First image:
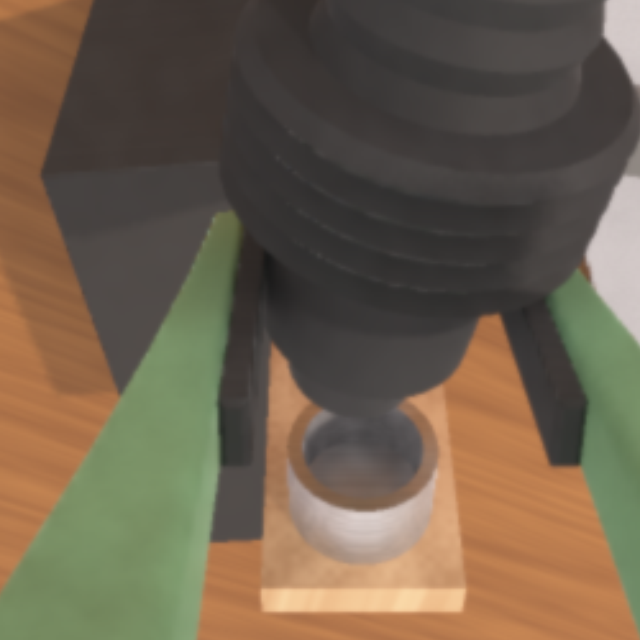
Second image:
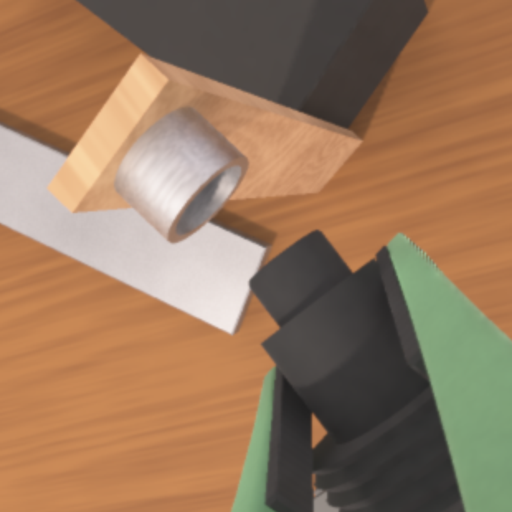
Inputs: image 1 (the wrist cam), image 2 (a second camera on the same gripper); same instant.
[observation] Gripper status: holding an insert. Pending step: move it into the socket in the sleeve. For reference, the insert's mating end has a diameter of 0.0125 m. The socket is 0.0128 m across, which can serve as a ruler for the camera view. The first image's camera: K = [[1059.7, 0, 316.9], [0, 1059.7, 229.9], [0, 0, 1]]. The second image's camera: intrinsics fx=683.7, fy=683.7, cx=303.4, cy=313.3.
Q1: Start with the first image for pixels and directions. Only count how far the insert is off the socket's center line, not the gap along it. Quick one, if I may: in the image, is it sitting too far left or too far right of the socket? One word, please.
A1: left
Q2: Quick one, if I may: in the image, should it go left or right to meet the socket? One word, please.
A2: right
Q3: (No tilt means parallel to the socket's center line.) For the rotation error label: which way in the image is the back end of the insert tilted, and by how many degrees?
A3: Right, 10°
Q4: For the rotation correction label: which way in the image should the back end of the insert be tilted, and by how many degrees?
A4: Left, 10°
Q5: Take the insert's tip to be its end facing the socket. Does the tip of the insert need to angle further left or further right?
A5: Further right
